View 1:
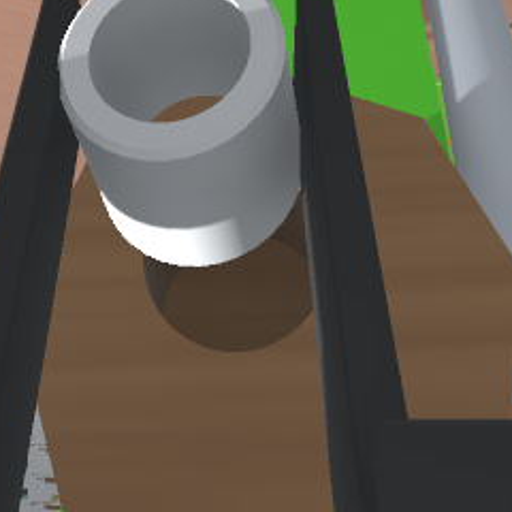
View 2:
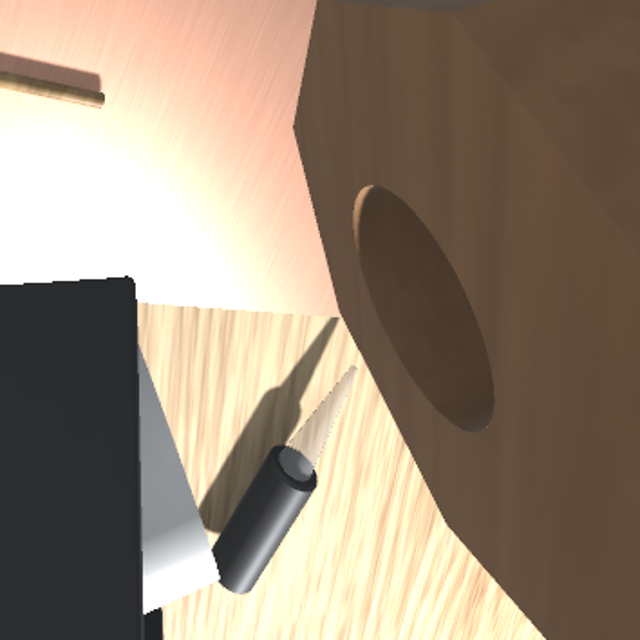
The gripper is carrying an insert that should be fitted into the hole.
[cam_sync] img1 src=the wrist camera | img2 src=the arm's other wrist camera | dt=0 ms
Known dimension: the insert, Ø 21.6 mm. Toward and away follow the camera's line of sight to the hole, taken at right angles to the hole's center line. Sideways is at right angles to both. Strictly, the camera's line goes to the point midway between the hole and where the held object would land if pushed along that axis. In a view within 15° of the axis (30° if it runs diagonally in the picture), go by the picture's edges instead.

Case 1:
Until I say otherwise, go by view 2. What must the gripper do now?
Swing the insert's rear end 2.1° up in the image and 2.9° closer to the camera, pivoting on its leading end. Shift the insert 3.5 mm up in the image. Then guide it straight in.
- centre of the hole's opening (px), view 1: [235, 249]
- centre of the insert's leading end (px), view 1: [202, 160]
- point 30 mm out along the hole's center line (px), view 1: [216, 116]
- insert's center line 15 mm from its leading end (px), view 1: [178, 79]
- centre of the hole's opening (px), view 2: [415, 303]
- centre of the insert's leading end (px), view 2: [170, 440]
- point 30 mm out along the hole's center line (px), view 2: [120, 413]
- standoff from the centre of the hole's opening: 26.5 mm
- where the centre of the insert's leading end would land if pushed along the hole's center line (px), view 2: [433, 339]
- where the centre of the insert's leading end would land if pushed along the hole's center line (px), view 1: [221, 274]
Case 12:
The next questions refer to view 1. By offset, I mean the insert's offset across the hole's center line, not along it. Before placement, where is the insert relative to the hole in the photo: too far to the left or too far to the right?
It's too far to the left.
